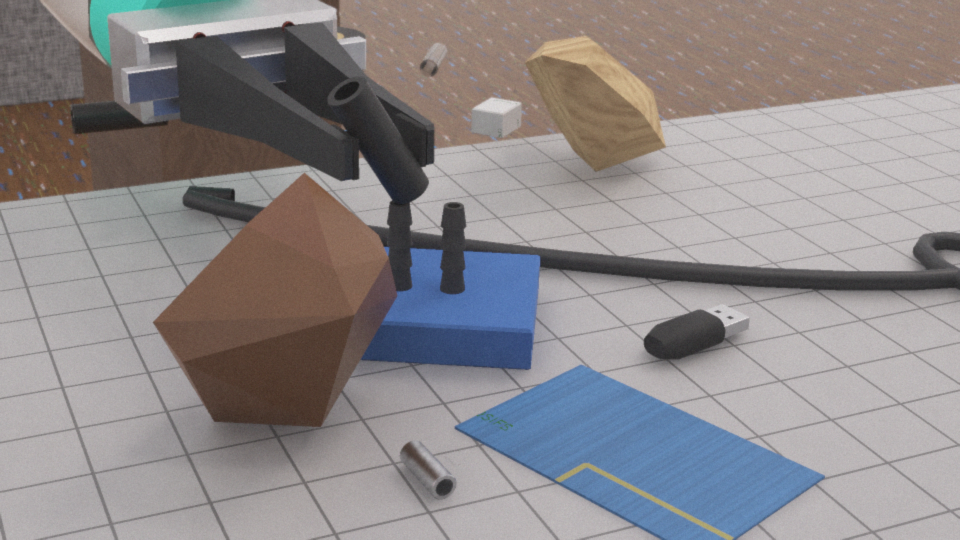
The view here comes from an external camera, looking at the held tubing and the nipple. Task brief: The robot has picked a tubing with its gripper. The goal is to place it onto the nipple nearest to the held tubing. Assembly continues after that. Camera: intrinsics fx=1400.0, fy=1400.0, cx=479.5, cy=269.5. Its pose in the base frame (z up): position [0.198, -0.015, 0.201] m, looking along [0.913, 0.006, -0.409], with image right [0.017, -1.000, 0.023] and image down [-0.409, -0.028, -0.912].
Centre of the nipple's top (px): [399, 202]
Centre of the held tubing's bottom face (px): [410, 190]
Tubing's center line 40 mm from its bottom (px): [347, 91]
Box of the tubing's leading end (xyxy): [392, 175, 429, 204]
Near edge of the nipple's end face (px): [399, 206]
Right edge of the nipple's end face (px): [409, 202]
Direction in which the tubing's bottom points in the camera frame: [0.43, 0.69, 0.58]
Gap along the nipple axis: 3 mm
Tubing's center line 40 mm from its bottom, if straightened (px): [411, 64]
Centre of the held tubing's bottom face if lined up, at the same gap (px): [399, 192]
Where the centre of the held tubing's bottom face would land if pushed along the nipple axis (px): [410, 200]
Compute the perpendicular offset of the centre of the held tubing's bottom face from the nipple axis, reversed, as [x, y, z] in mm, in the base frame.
[-2.4, 3.2, 0.0]
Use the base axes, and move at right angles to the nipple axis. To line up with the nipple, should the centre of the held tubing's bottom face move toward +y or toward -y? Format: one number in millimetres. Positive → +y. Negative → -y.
3
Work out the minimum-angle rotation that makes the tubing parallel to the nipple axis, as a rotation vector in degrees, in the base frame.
[27, 16, 0]
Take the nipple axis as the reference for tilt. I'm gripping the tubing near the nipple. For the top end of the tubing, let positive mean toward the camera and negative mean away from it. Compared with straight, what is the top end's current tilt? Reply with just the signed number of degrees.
15
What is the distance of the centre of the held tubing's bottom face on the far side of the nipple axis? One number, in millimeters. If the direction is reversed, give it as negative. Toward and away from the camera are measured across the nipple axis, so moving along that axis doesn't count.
2
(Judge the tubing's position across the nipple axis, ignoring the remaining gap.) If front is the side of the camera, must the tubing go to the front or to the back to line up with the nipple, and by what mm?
To the front, 2 mm.
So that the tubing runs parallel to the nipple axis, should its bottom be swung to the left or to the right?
Left
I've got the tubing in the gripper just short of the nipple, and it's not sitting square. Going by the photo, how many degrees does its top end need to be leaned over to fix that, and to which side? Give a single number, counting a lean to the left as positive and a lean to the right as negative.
-28°
